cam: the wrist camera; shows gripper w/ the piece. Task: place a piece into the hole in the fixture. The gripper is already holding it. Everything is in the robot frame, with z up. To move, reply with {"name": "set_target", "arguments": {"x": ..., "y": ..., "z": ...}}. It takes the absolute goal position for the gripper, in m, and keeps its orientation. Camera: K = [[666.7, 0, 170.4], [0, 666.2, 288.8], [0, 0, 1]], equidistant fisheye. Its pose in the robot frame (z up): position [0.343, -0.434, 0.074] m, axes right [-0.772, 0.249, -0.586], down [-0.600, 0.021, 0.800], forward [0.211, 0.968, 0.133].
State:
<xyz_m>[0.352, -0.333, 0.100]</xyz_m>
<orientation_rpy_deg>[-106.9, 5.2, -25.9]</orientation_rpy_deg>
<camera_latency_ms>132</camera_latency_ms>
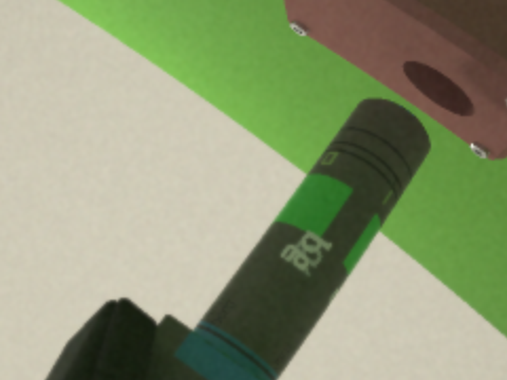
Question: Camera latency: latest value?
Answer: 132 ms
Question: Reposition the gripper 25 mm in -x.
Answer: {"name": "set_target", "arguments": {"x": 0.327, "y": -0.333, "z": 0.100}}
